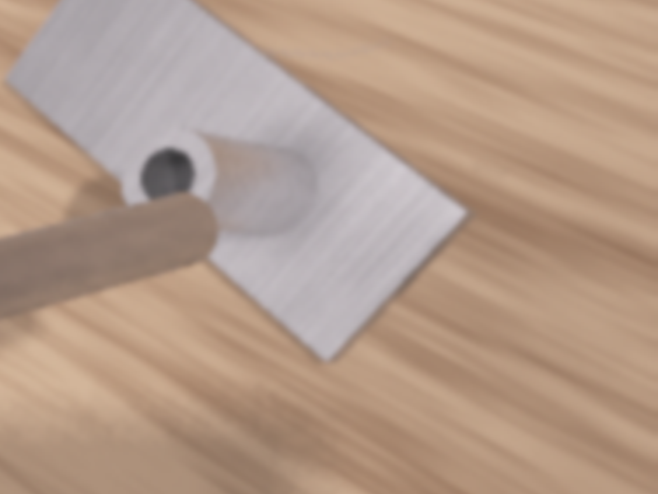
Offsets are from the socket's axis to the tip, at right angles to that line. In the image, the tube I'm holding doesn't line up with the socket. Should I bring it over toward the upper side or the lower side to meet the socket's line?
upper
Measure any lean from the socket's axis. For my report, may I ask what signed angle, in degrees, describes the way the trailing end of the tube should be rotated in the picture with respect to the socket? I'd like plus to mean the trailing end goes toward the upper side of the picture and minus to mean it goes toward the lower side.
+13°
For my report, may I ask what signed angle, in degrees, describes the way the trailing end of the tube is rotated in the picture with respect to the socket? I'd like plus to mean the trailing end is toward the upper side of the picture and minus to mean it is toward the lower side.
-13°
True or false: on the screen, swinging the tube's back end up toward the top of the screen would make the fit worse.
False
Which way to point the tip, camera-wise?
Away from the camera.
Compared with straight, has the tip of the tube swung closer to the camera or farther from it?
closer
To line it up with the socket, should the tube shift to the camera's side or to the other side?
the other side
